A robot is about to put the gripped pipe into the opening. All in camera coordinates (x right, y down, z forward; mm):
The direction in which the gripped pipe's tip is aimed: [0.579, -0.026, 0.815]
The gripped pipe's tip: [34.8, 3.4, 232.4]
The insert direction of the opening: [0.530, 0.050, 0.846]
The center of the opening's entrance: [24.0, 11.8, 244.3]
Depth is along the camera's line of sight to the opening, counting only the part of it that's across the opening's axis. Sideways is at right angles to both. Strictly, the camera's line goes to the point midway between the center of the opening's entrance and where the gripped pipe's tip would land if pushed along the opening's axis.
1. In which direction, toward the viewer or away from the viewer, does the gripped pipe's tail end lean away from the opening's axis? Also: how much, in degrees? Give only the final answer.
away, 3°
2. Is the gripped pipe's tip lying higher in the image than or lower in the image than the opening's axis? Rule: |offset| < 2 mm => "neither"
higher
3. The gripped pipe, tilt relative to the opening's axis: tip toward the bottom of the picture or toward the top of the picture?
up
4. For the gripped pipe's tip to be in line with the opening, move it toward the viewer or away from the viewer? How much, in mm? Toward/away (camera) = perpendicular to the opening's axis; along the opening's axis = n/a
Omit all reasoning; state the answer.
away, 15 mm
